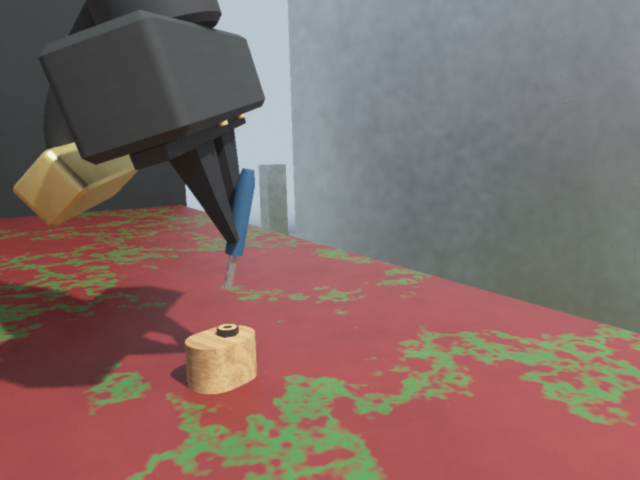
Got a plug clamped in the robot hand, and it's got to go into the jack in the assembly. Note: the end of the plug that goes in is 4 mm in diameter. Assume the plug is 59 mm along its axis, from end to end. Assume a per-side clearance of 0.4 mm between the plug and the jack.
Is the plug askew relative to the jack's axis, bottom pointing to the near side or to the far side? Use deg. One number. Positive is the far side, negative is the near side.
5
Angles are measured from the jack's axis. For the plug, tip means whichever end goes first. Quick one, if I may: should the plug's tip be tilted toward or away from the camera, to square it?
Toward
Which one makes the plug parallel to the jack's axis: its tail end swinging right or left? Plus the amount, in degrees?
left, 12 degrees
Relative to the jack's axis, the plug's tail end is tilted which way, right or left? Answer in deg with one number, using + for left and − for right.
-12
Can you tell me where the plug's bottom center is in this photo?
[227, 288]
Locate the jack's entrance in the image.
[227, 327]
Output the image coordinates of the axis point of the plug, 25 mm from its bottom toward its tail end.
[236, 239]
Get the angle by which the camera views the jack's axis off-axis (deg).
71 degrees
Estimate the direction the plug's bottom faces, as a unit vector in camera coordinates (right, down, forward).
[-0.20, 0.96, 0.21]
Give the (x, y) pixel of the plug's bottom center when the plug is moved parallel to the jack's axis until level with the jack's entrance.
[229, 326]
